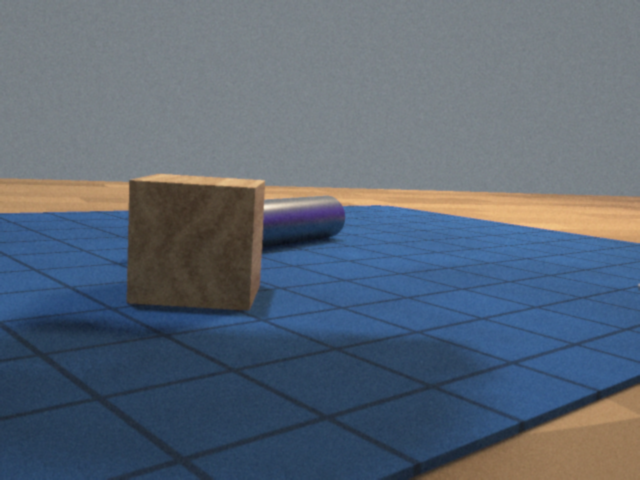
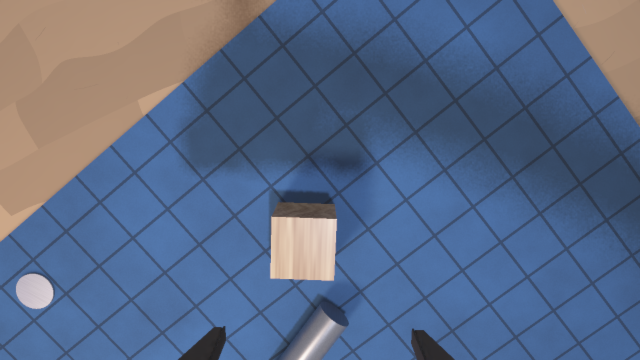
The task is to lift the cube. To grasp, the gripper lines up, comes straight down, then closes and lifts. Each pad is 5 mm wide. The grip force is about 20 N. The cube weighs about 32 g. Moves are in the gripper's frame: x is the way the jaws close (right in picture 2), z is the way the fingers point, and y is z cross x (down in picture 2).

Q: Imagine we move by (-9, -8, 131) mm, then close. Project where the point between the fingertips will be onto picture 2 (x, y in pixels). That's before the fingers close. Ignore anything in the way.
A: (305, 212)

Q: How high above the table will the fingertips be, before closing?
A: 15 mm

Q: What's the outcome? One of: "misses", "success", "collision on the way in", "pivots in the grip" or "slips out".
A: success

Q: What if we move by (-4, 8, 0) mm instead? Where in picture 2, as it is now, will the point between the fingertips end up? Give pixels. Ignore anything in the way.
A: (307, 356)

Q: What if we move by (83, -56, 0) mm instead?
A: (592, 169)

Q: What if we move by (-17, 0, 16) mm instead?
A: (273, 311)

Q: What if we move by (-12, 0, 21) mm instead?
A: (287, 304)

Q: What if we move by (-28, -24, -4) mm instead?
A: (229, 268)

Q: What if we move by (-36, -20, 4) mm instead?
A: (209, 270)

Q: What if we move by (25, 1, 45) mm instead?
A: (377, 282)

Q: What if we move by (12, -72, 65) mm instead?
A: (347, 111)
